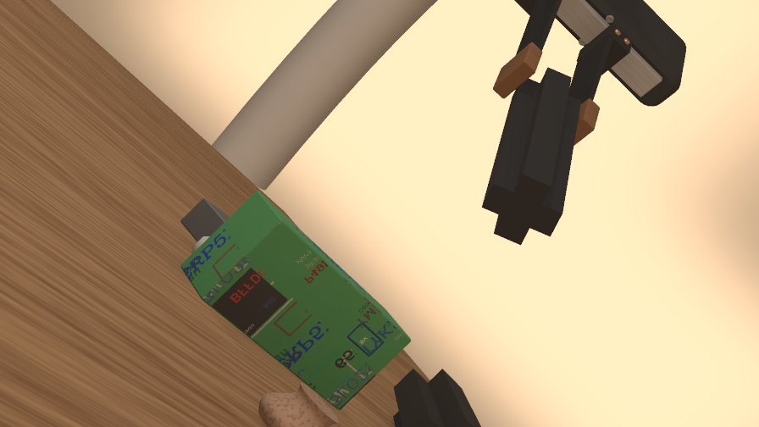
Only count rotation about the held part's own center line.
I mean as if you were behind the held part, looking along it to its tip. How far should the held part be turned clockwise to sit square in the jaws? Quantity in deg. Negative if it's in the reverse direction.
-22
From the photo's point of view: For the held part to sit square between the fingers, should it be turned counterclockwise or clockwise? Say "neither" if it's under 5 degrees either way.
Clockwise
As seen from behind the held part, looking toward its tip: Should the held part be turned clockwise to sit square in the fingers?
No
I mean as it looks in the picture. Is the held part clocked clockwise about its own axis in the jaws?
No
